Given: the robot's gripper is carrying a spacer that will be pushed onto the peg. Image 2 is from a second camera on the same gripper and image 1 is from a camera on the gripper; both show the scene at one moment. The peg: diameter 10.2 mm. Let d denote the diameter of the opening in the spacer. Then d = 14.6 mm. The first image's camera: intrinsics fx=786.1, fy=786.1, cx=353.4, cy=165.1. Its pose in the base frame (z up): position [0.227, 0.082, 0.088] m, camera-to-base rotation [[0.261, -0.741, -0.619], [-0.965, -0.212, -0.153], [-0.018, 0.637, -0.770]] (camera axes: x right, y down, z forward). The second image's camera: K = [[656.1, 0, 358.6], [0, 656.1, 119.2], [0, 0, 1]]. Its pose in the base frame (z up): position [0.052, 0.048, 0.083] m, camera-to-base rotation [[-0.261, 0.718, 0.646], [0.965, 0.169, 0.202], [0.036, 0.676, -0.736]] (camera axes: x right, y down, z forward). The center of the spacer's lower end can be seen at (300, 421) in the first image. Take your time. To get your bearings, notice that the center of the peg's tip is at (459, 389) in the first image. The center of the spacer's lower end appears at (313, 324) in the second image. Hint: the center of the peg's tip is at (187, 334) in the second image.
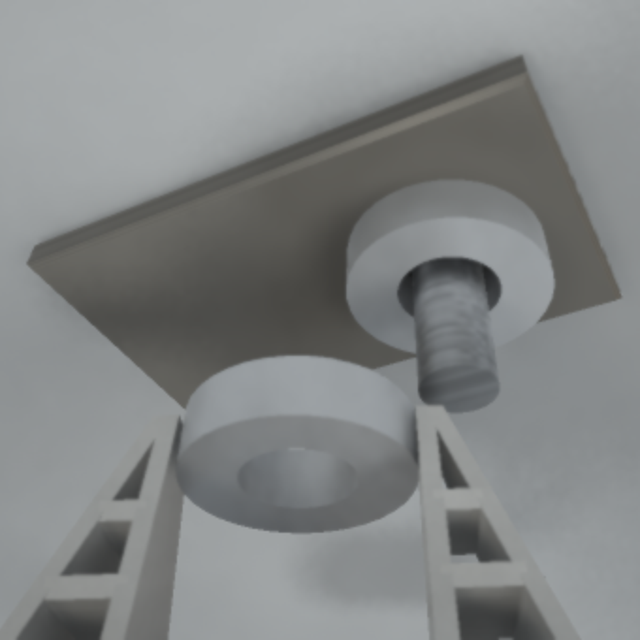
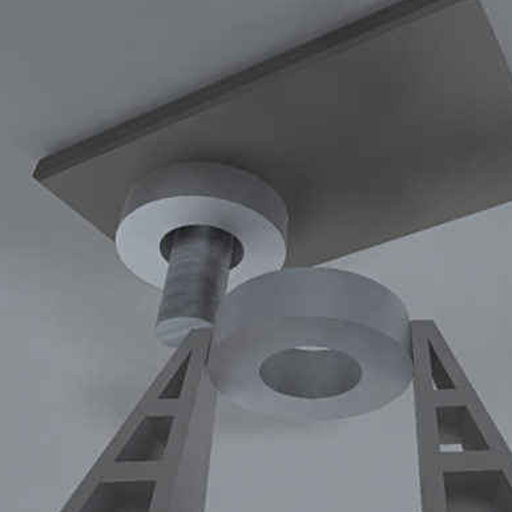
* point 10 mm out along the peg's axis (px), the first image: (466, 464)
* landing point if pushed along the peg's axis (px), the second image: (313, 314)
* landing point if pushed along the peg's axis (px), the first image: (301, 409)
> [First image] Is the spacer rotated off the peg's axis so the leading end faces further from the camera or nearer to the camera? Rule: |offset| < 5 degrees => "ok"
ok
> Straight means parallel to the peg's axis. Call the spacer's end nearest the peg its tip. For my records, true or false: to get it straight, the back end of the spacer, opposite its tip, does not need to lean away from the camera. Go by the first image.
True
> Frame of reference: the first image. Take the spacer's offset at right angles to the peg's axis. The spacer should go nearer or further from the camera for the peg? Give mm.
Nearer, 4.2 mm.
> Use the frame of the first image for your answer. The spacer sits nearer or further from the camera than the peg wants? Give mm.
Further, 4.2 mm.
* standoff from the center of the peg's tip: 1.8 mm
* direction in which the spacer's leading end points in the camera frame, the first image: [-0.01, -0.66, 0.75]
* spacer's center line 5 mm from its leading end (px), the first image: (299, 458)
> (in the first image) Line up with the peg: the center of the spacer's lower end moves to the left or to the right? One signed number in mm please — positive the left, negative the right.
-19.9
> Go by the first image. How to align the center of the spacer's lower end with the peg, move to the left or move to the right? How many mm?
19.9 mm right
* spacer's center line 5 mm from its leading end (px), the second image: (311, 355)
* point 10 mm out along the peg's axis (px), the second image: (177, 397)
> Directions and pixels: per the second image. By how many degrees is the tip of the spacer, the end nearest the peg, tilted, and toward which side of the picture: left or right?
2° to the right
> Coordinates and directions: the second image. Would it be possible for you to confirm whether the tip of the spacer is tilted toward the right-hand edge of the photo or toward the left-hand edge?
It is tilted toward the right-hand edge.
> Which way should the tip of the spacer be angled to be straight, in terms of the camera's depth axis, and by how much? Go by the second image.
Toward the camera, 2°
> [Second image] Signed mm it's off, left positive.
-18.8 mm
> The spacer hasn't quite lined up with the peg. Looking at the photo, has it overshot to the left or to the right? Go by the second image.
It has overshot to the right.
